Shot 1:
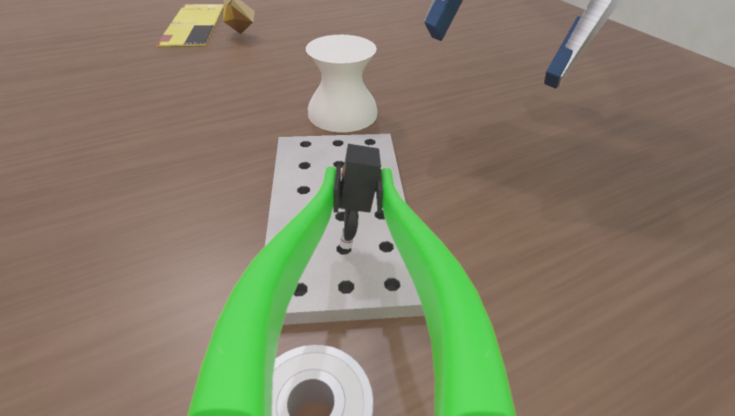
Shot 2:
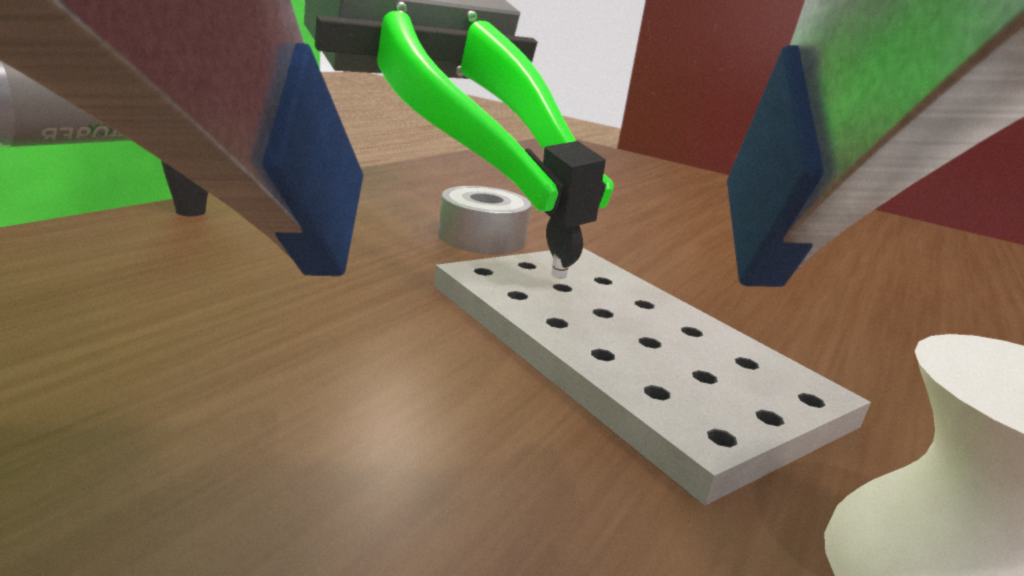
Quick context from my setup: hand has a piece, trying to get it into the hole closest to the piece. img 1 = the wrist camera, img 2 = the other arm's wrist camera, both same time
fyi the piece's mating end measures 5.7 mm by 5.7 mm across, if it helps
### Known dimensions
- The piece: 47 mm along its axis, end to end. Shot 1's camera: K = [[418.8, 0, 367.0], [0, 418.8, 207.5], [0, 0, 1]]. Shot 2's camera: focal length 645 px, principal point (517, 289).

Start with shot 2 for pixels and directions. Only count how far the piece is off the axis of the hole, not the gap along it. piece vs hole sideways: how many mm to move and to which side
1.9 mm, right
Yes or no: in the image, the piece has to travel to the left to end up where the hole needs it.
No
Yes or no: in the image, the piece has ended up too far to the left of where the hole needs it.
Yes
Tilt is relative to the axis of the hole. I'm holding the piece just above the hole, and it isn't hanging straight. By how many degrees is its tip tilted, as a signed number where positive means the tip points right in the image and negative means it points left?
2°
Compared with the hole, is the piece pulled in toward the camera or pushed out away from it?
Pushed out
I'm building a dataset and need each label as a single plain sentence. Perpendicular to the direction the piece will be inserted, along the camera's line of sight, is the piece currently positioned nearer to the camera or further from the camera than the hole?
It is positioned further from the camera.
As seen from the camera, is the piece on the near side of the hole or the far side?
far
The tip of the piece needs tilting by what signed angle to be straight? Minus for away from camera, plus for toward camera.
+13°
